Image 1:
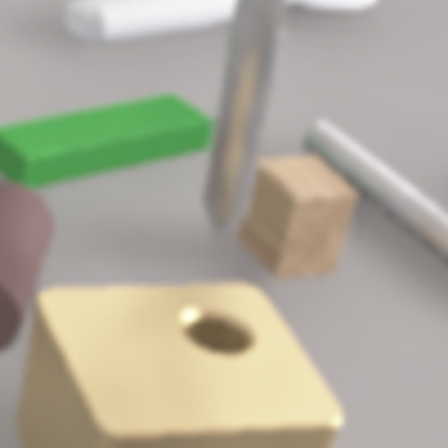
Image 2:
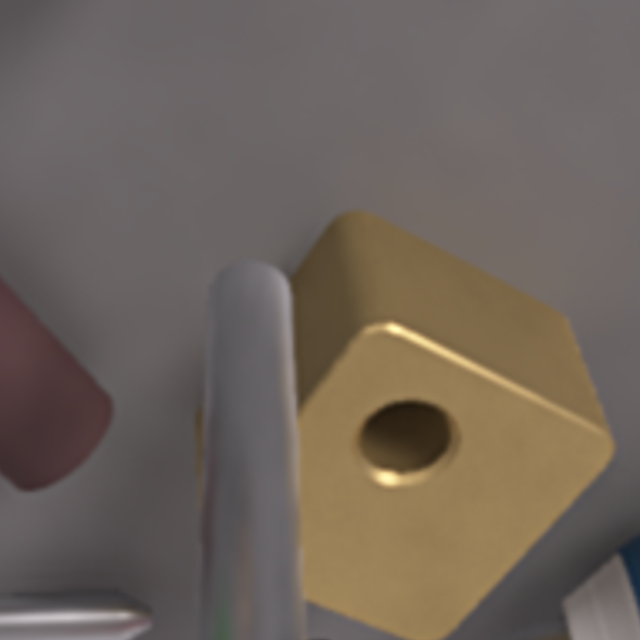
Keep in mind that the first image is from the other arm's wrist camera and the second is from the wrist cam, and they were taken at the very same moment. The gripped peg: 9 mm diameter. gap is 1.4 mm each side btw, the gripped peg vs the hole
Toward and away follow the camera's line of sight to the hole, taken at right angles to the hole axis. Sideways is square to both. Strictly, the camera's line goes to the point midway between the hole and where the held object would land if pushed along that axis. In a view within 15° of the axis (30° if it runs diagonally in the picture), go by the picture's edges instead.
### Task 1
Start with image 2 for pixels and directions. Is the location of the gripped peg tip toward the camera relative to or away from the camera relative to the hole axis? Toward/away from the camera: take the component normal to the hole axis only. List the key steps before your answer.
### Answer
Image 2: leading end at x=249, y=271, hole at x=406, y=443
Image 1: leading end at x=220, y=230, hole at x=218, y=331
Let g be the gap along the axis, d the offset away from image 2's camera, and s the offset to the right in image 2
s ≈ -14.9 mm
In image 2 it looks -22.7 mm out along the axis: 0.64 g + 0.77 d + 0.05 s = -22.7
In image 1 it looks 18.5 mm out along the axis: 0.84 g - 0.5 d - 0.18 s = 18.5
Solving: g = 1.2 mm, d = -29.5 mm
Answer: toward
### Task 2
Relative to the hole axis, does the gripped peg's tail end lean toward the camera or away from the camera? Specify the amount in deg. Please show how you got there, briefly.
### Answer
If it were straight, the gripped peg would be seen about 33° from end-on
It's seen about 31° from end-on
Its tail end leans 33 - 31 = 2° toward the camera, so its leading end points away from the camera
Answer: toward, 2 degrees
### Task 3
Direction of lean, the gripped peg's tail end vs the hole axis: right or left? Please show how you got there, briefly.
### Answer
Leading end at x=249, y=271
50 mm back along its center line: x=250, y=567
If it were straight, that would be at x=281, y=579
The difference has a component of 27.7 px left
At about 11.47 px/mm, that's 27.7 / 11.47 = 2.4 mm
Its tail end leans asin(2.4 / 50) = 3° that way, so its leading end points right
Answer: left
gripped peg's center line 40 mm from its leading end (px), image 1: x=255, y=30
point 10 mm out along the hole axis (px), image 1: x=230, y=282
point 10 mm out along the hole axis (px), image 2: x=417, y=495
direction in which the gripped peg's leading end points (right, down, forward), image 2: [0.05, -0.72, 0.69]
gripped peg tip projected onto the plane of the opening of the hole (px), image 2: x=248, y=265
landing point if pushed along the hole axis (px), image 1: x=219, y=235
